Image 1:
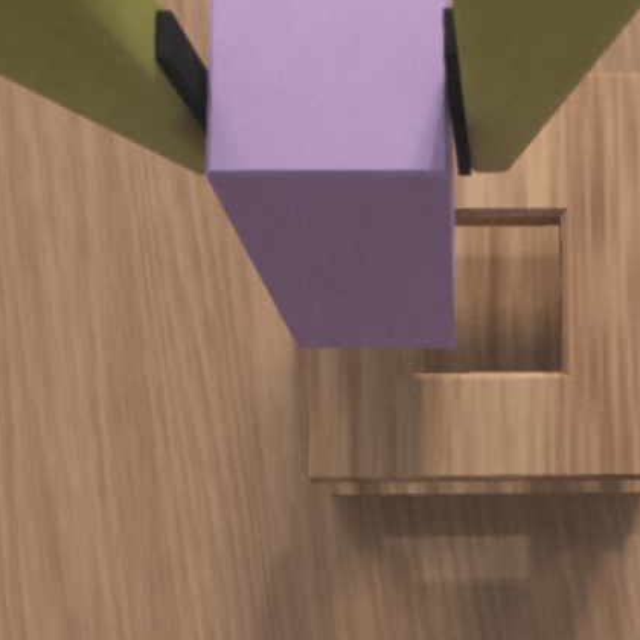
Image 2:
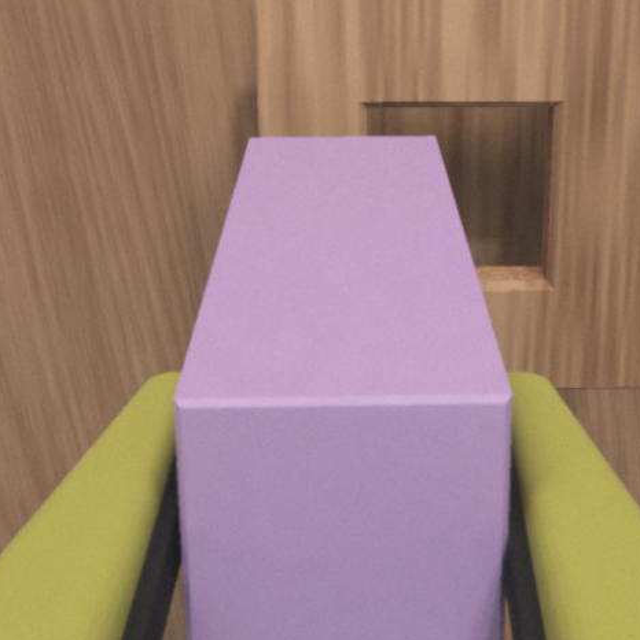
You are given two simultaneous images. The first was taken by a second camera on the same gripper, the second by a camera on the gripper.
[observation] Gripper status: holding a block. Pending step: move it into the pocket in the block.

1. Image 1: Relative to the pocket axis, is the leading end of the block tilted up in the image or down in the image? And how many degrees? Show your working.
Leading end at x=377, y=272
50 mm back along its center line: x=352, y=165
If it were straight, that would be at x=346, y=178
The difference has a component of 12.6 px up in the image
At about 7.75 px/mm, that's 12.6 / 7.75 = 1.6 mm
Its tail end leans asin(1.6 / 50) = 2° that way, so its leading end points down in the image
=> 2° down
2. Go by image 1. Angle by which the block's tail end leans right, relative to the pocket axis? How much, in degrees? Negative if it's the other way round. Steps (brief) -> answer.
Leading end at x=377, y=272
50 mm back along its center line: x=352, y=165
If it were straight, that would be at x=346, y=178
The difference has a component of 6.3 px right
At about 8.0 px/mm, that's 6.3 / 8.0 = 0.8 mm
Its tail end leans asin(0.8 / 50) = 1° that way, so its leading end points left
=> 1
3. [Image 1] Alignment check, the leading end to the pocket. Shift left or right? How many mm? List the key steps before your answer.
Leading end at x=377, y=272, pocket at x=482, y=292
Gap along the axis ≈ 12.4 mm
Pushed straight in, it lands at x=383, y=290
Its miss has a component of 99.4 px left
Scale that way ≈ 5.93 px/mm
Offset = 99.4 / 5.93 = 16.8 mm
=> 16.8 mm right
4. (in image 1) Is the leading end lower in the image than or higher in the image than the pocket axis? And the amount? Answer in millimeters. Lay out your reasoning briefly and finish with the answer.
Leading end at x=377, y=272, pocket at x=482, y=292
Gap along the axis ≈ 12.4 mm
Pushed straight in, it lands at x=383, y=290
Its miss has a component of 2.2 px up in the image
Scale that way ≈ 5.81 px/mm
Offset = 2.2 / 5.81 = 0.4 mm
=> 0.4 mm higher
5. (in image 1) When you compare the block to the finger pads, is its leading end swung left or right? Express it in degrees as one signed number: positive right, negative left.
-2
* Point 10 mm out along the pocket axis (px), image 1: x=482, y=279
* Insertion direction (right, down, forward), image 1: [-0.01, 0.12, 0.99]
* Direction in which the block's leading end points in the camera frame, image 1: [-0.03, 0.15, 0.99]
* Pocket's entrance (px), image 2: x=459, y=198
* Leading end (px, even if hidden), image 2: x=343, y=223
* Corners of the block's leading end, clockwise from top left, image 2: x=253, y=140, x=431, y=138, x=429, y=303, x=259, y=305
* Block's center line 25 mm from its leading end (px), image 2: x=344, y=287
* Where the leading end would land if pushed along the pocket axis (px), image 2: x=344, y=195
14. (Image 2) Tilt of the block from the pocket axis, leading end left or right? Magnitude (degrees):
1° left
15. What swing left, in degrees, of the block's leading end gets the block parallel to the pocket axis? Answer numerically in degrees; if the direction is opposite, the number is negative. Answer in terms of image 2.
-1
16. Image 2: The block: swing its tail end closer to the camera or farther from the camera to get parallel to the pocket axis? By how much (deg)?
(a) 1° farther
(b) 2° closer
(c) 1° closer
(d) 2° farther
d
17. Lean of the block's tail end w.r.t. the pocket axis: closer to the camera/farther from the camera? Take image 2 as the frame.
Closer
